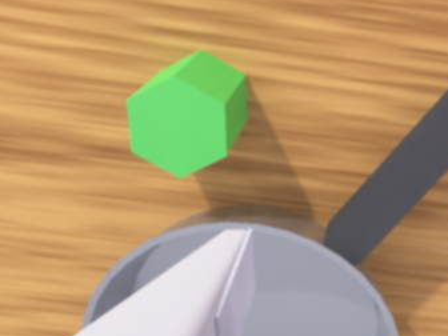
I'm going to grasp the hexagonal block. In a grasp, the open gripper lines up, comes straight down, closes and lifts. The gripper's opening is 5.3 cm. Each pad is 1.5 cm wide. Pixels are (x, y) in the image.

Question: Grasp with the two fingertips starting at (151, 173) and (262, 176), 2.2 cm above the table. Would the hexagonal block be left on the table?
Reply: Yes.
